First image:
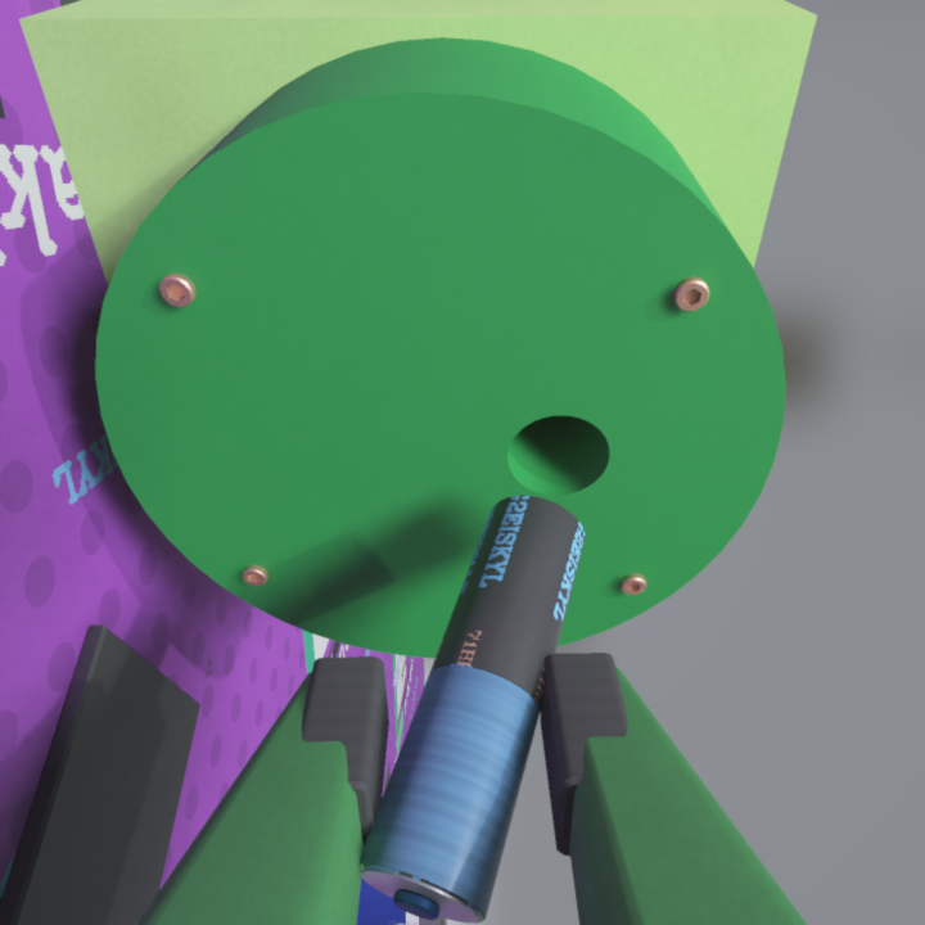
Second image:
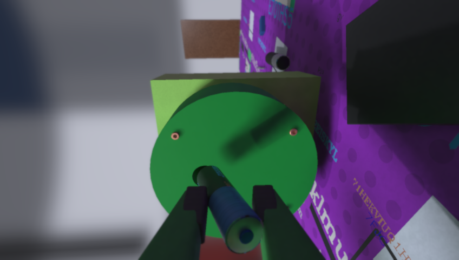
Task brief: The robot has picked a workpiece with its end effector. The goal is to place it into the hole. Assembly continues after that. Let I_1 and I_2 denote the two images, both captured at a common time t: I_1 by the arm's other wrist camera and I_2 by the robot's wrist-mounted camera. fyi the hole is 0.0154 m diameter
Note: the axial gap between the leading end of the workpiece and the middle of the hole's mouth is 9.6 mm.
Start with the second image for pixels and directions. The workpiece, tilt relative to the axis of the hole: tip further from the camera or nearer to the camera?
further
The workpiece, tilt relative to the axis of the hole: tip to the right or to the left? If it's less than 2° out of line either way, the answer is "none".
left
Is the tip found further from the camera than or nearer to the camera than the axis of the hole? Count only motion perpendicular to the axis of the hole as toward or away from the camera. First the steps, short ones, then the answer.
The second image: tip at (209, 177), hole at (205, 176)
The first image: tip at (537, 526), hole at (558, 456)
Let g be the gap along the axis, d the offset away from the second image's camera, and s the offset to the right in the second image
s ≈ 2.7 mm
In the second image it looks 0.3 mm out along the axis: 0.54 g + 0.84 d - 0.02 s = 0.3
In the first image it looks 9.8 mm out along the axis: 0.62 g - 0.76 d - 0.2 s = 9.8
Solving: g = 9.6 mm, d = -5.8 mm
Final answer: nearer
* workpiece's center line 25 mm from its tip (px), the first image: (488, 680)
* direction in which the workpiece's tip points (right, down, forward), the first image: [0.31, -0.71, 0.63]
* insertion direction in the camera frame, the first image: [0.04, -0.62, 0.78]
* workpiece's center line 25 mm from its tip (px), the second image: (223, 199)
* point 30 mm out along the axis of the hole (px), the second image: (201, 212)
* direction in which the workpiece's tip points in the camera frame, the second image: [-0.33, -0.17, 0.93]
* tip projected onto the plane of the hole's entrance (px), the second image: (210, 168)
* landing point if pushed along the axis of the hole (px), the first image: (534, 483)
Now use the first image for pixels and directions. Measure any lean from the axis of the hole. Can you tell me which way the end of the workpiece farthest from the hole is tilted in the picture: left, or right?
Left
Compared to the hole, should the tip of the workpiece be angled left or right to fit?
Left.
